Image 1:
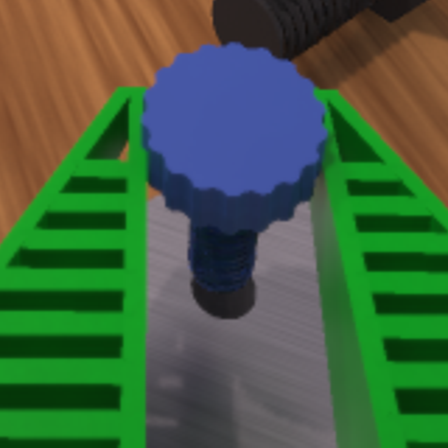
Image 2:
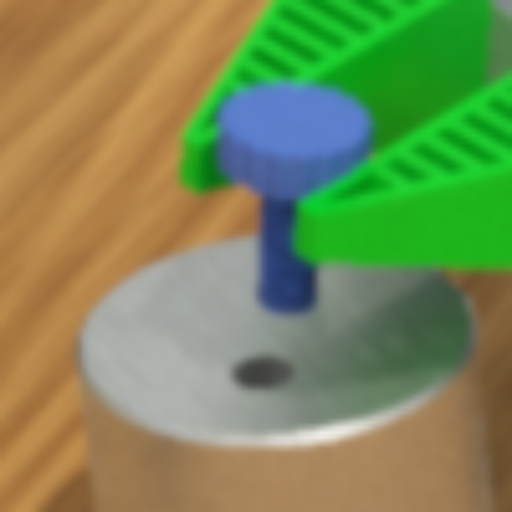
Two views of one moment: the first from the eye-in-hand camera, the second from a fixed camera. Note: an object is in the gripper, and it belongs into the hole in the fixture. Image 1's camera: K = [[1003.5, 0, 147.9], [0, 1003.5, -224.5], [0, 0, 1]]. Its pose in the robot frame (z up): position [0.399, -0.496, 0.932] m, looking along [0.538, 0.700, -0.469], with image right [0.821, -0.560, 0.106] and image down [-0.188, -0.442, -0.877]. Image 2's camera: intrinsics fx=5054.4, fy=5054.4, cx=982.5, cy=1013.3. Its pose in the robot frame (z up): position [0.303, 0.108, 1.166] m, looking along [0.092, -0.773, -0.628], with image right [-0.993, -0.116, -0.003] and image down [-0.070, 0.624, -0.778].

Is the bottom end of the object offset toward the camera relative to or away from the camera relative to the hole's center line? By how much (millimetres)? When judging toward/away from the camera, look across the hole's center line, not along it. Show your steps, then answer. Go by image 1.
Image 1: lower end at (220, 262), hole at (223, 288)
Image 2: lower end at (286, 301), hole at (262, 372)
Let g be the gap along the axis, d the offset away from image 1's camera, and s the offset to the right in image 1
s ≈ -1.0 mm
In image 1 it looks 2.6 mm out along the axis: 0.59 g + 0.81 d = 2.6
In image 2 it looks 8.8 mm out along the axis: 0.85 g - 0.22 d + 0.47 s = 8.8
Solving: g = 9.9 mm, d = -4.0 mm
Answer: toward, 4.0 mm
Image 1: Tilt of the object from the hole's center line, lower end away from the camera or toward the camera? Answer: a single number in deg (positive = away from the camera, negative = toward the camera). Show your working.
If it were straight, the object would be seen about 37° from end-on
It's seen about 32° from end-on
Its upper end leans 37 - 32 = 5° toward the camera, so its lower end points away from the camera
Answer: 5
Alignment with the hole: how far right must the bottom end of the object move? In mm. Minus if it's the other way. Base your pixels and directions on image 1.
1.0
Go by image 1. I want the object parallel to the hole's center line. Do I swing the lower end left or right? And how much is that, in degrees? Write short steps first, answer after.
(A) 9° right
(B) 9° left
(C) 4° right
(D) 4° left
Lower end at (220, 262)
20 mm back along its center line: (230, 154)
If it were straight, that would be at (246, 142)
The difference has a component of 13.4 px left
At about 9.43 px/mm, that's 13.4 / 9.43 = 1.4 mm
Its upper end leans asin(1.4 / 20) = 4° that way, so its lower end points right
Answer: D
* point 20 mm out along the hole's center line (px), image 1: (248, 178)
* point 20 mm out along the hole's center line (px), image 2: (248, 238)
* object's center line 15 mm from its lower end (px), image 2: (291, 199)
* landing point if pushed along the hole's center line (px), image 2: (293, 366)
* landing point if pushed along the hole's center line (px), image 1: (209, 314)
